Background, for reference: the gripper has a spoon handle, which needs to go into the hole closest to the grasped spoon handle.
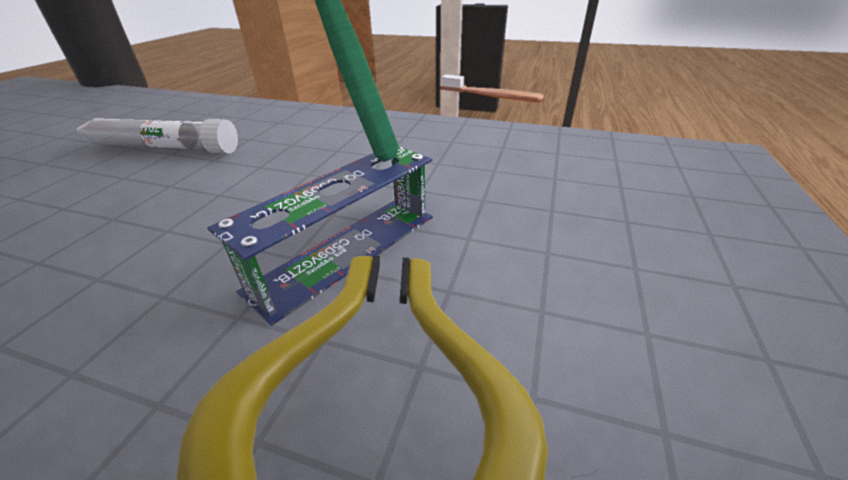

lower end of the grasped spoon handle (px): [389, 158]
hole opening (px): [385, 162]
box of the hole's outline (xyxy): [370, 156, 399, 169]
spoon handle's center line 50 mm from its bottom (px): [348, 52]
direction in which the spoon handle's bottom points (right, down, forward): [0.33, 0.85, 0.42]
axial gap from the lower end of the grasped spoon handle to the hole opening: 1 mm
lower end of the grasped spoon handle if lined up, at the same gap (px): [385, 160]
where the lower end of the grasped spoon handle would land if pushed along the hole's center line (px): [390, 160]
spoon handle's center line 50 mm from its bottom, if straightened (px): [381, 47]
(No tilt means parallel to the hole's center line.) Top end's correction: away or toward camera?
toward
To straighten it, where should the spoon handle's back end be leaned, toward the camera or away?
It should be leaned toward the camera.
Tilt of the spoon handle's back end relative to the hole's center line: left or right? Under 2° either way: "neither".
left
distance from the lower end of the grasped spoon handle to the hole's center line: 3 mm
